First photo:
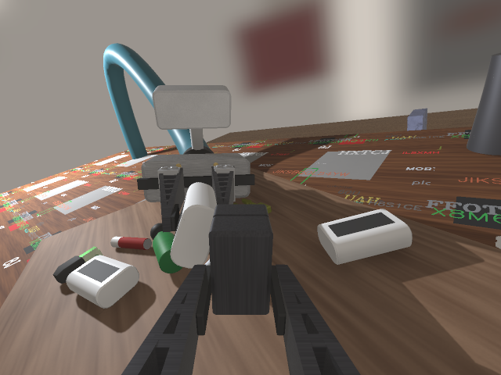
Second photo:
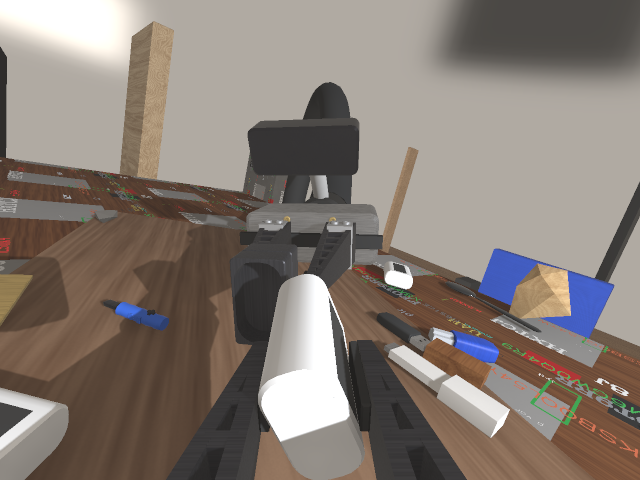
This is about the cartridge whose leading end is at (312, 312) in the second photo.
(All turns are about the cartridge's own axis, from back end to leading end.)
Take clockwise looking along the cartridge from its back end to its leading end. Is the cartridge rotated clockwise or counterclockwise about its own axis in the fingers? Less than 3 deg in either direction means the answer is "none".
counterclockwise
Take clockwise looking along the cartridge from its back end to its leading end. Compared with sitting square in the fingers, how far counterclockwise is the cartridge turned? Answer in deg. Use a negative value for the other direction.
20
